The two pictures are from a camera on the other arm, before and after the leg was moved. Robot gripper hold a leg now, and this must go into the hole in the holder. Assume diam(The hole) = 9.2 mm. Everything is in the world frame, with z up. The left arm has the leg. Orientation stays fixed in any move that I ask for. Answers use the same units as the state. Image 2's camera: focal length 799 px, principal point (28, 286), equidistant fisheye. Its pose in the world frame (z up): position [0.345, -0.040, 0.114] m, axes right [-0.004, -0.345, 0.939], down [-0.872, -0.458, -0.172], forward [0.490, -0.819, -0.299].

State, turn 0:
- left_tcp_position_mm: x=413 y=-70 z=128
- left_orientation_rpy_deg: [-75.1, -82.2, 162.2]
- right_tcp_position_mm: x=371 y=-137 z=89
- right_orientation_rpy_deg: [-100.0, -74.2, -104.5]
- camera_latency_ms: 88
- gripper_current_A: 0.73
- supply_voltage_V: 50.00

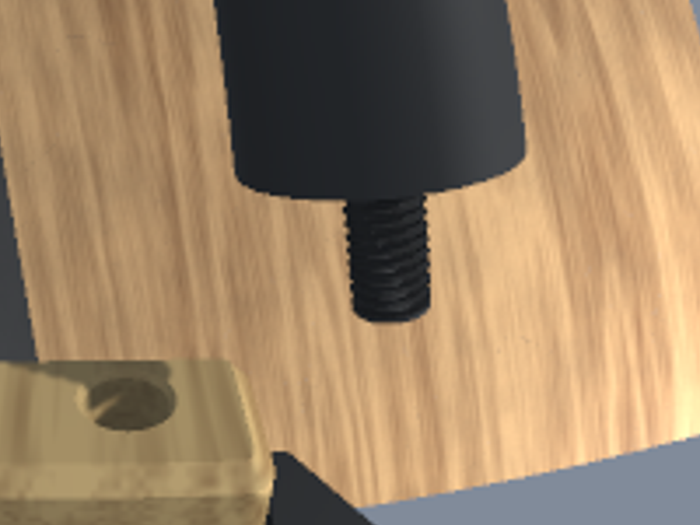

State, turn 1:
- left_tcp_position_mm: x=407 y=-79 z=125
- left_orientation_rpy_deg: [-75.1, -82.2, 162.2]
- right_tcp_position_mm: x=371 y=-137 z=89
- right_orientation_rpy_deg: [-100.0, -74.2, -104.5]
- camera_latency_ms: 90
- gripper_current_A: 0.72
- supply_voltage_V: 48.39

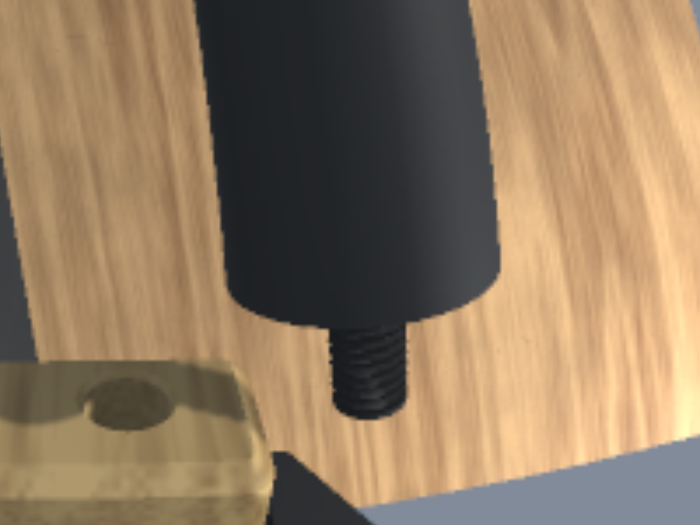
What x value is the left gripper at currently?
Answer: 407
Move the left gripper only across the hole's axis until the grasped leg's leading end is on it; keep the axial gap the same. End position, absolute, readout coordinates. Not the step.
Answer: x=413 y=-75 z=101
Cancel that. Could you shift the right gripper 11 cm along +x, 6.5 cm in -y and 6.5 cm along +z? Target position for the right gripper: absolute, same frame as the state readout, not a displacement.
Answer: x=481 y=-202 z=154
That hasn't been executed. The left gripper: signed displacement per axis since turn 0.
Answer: x=-6 y=-9 z=-3
